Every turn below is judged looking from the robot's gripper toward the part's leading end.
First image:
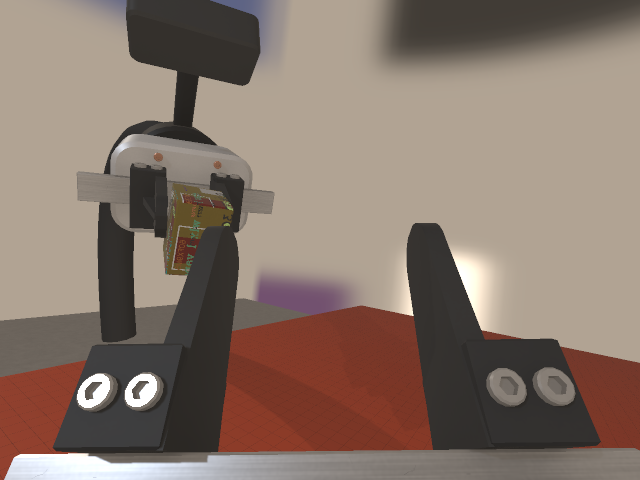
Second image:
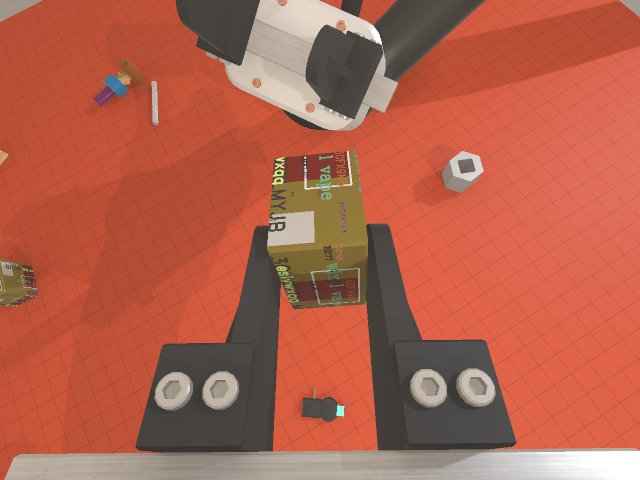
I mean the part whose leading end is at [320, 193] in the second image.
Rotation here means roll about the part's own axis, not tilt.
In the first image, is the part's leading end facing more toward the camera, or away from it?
Toward
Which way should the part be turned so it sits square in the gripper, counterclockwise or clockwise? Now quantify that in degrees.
Clockwise, 5 degrees
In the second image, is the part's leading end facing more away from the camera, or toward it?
Away
